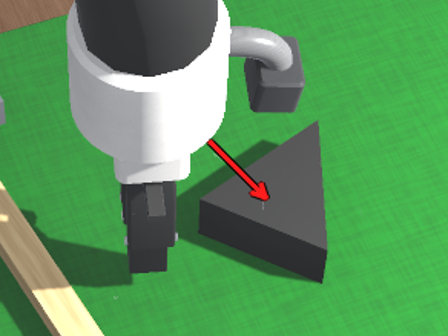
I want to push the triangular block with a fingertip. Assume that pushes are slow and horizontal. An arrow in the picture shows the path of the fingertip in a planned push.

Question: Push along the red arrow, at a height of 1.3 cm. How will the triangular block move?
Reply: It slides along with almost no turn.
